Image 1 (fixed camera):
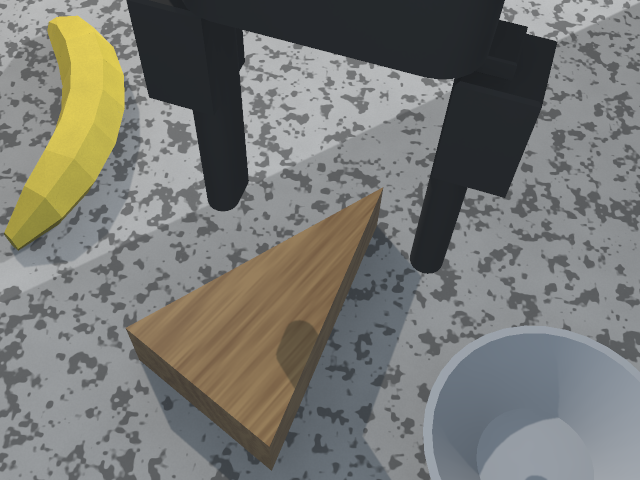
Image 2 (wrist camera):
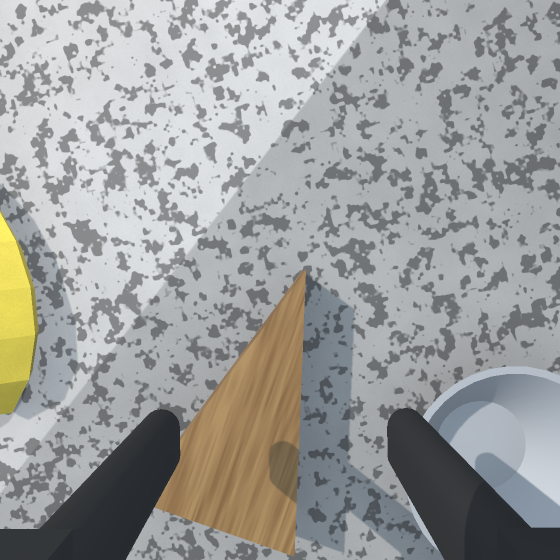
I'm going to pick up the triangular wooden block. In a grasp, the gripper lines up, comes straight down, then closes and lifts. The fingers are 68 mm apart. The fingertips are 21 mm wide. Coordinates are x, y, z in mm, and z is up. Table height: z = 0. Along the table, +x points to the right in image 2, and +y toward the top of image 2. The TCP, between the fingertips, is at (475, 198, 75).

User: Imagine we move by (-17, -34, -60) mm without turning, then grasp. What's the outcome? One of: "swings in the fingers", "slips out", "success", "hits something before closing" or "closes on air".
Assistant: hits something before closing

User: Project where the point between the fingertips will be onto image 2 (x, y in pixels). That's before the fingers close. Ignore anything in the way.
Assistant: (250, 449)

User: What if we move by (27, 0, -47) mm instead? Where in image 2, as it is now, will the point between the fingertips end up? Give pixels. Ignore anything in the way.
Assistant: (340, 390)

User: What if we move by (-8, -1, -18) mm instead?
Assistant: (262, 419)
